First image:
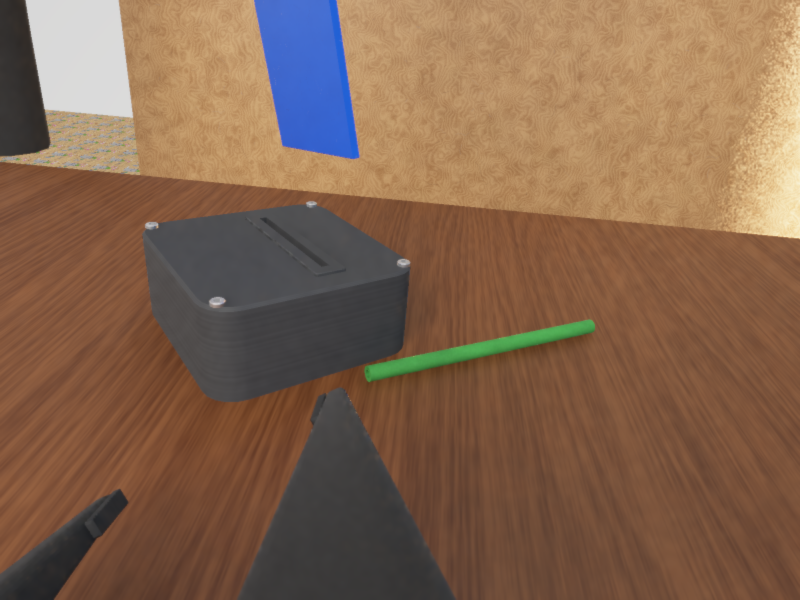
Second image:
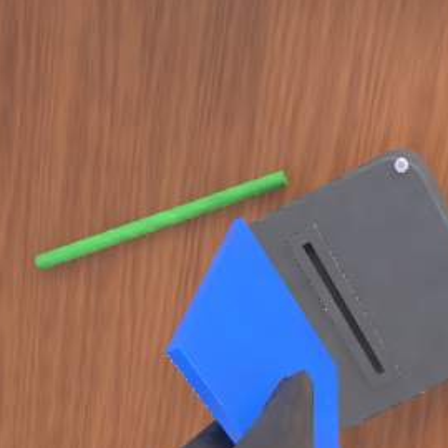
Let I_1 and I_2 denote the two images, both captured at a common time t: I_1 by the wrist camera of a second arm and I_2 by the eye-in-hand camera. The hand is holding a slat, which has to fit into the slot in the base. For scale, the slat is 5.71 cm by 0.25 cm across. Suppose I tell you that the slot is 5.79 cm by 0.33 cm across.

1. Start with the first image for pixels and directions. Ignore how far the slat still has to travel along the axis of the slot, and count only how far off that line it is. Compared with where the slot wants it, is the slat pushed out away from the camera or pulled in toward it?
Pulled in
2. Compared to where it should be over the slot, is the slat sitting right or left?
right
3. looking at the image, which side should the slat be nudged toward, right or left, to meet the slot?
left
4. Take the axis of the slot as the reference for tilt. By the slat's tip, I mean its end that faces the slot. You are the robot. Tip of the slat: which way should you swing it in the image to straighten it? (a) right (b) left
b
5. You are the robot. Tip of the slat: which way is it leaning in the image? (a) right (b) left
a
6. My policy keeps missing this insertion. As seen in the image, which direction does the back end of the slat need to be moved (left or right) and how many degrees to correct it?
Right, 11 degrees
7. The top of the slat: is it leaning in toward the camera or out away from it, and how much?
Out away from the camera, 5 degrees
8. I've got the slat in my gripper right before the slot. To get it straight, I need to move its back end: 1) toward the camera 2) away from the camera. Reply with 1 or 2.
1
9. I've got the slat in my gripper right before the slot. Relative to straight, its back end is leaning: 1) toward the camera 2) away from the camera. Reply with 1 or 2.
2
